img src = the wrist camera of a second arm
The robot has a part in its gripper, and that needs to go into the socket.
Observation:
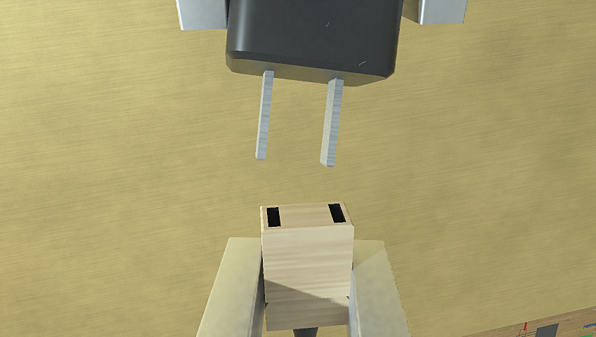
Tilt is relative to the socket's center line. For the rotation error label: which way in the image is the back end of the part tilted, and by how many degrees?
Right, 6.2°

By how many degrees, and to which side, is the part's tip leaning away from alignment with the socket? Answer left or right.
6.2 degrees, left

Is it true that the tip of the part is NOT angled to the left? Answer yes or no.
no

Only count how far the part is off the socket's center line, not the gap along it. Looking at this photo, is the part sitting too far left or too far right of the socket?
It's sitting too far left.

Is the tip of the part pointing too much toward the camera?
Yes
